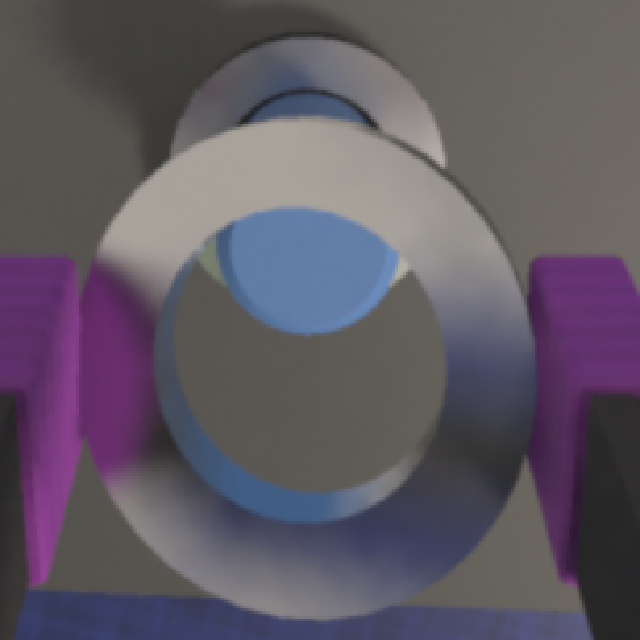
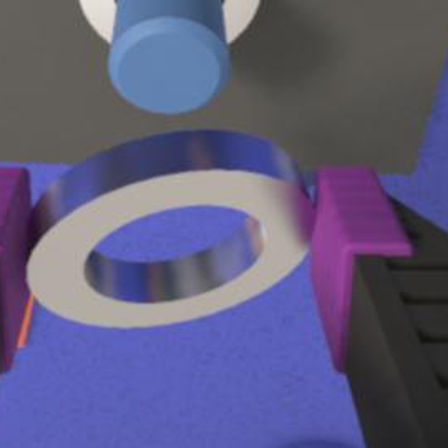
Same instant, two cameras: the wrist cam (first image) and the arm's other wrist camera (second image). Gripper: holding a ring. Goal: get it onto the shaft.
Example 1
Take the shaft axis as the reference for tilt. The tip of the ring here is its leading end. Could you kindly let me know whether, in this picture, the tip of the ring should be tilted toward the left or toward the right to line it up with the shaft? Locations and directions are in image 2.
The tip should be tilted toward the right.
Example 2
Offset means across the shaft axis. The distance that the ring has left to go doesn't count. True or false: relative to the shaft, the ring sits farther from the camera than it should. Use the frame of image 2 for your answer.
True
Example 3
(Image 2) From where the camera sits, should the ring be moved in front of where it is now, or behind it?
in front
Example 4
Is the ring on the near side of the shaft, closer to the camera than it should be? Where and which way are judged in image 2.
No
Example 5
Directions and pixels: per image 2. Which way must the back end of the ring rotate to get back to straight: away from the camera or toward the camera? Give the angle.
Toward the camera, 9.7°
